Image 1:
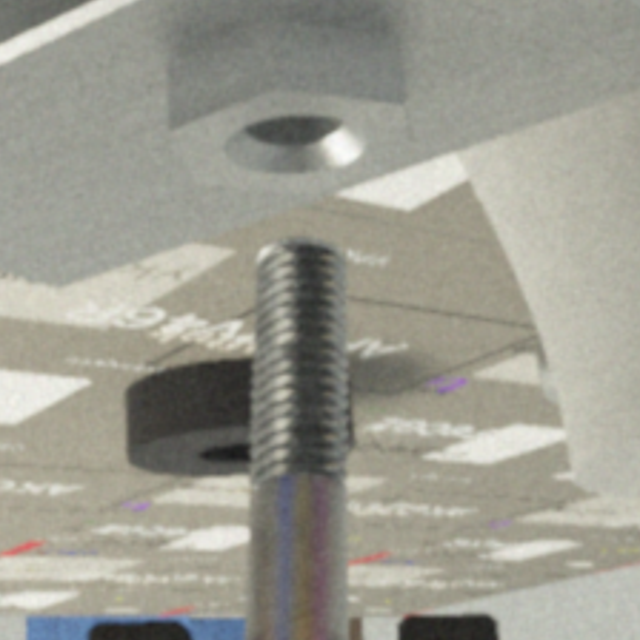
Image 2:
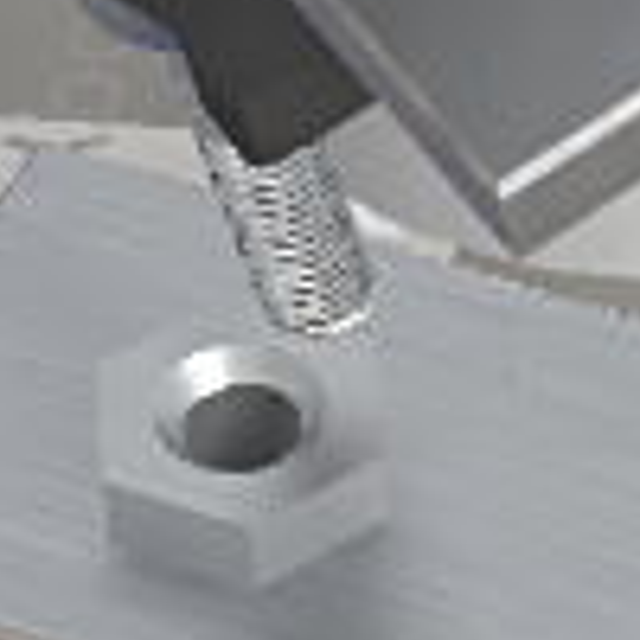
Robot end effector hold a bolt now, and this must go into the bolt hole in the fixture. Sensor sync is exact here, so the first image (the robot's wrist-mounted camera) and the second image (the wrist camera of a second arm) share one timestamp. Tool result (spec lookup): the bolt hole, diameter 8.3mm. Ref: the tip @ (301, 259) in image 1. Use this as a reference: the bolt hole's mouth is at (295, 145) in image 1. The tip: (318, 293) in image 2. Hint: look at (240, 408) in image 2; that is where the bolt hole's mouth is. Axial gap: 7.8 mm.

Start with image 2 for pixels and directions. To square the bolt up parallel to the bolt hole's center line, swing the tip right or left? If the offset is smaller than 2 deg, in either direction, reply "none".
left
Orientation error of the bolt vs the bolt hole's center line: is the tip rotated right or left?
right
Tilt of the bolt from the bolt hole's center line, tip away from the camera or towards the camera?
away
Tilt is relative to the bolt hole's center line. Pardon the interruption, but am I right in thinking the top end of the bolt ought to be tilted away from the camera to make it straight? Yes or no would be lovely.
Yes
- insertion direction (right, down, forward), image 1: [-0.08, -0.95, 0.31]
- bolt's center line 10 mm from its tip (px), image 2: (287, 207)
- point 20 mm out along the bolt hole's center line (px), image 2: (218, 197)
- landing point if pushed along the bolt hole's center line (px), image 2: (325, 373)
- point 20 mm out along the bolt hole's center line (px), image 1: (311, 374)
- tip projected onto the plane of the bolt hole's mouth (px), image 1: (295, 175)
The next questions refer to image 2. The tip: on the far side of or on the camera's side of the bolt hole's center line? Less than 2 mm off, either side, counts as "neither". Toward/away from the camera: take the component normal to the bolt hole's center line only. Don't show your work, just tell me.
far side
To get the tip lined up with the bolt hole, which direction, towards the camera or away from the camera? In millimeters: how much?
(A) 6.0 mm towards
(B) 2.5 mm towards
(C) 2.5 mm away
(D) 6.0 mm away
B
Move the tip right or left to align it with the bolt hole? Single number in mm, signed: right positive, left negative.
-6.0
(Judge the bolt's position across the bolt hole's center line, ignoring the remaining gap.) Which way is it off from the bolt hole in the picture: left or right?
Right
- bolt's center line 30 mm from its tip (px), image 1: (297, 593)
